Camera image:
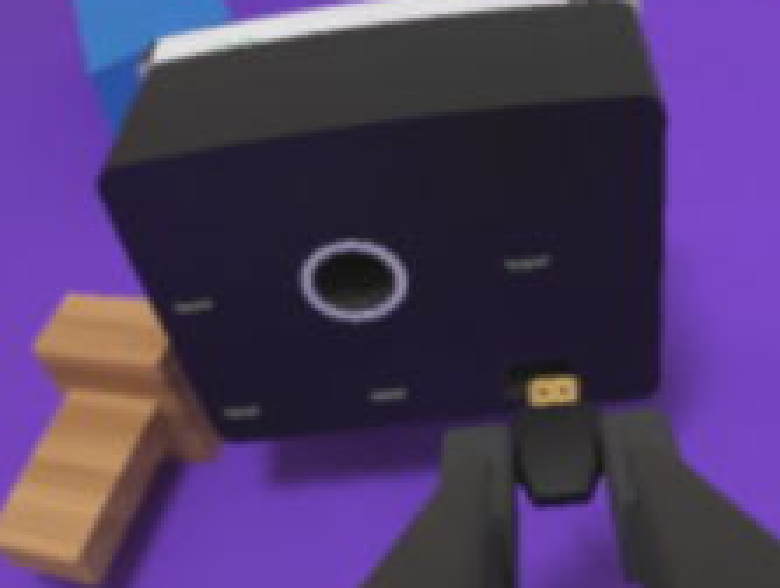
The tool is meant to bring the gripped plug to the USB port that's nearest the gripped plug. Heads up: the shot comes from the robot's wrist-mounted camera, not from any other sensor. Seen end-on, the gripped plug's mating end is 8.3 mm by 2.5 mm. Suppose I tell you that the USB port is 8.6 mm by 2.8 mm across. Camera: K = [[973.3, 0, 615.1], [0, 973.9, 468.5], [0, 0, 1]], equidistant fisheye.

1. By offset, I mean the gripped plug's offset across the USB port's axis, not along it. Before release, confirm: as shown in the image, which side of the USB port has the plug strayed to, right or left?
Right

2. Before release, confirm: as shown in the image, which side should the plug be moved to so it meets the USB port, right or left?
Left
